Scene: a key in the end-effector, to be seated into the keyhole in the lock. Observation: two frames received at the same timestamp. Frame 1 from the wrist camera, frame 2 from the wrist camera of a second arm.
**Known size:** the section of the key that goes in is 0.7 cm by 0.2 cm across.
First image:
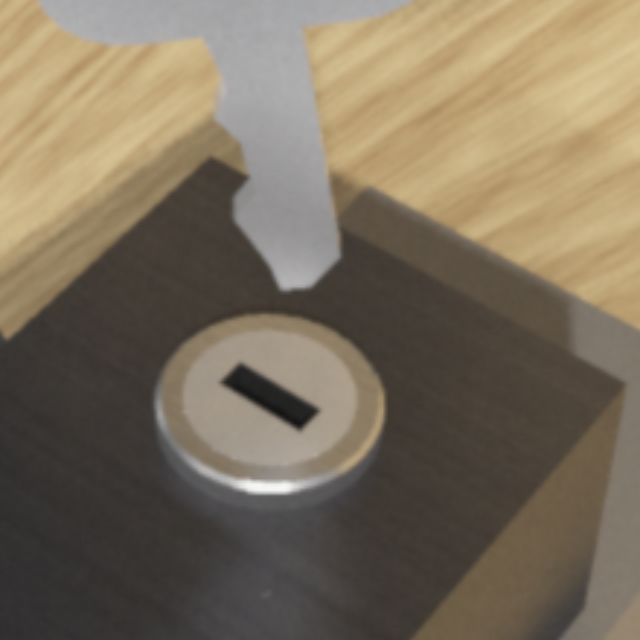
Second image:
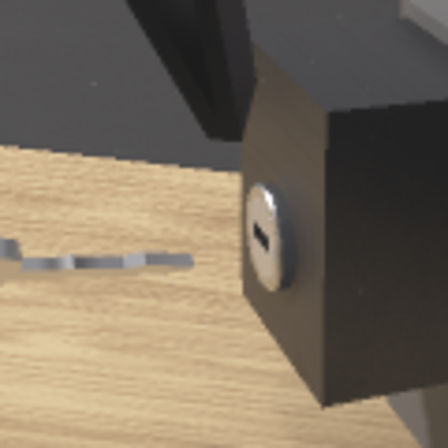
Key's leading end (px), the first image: (295, 277)
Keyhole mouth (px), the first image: (269, 396)
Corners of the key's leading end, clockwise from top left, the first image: (280, 267), (309, 264), (310, 286), (281, 289)
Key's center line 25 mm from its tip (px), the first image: (250, 37)
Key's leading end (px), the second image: (190, 261)
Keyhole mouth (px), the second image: (262, 237)
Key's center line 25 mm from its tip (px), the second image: (22, 268)
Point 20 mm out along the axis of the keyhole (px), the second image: (132, 256)
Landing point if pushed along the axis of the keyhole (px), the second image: (261, 251)
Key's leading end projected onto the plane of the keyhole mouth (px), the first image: (290, 378)
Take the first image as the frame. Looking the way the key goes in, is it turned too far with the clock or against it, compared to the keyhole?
Against it
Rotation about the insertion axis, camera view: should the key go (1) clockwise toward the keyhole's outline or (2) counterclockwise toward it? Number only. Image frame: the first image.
1
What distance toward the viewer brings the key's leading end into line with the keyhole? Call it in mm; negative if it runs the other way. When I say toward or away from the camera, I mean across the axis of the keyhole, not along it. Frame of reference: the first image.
1.8
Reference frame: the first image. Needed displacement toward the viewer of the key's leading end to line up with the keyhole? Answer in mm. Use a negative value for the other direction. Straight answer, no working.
1.8
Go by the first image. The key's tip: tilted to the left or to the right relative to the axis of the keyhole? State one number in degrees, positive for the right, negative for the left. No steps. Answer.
8
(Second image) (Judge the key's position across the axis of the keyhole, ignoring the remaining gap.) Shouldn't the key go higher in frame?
Yes
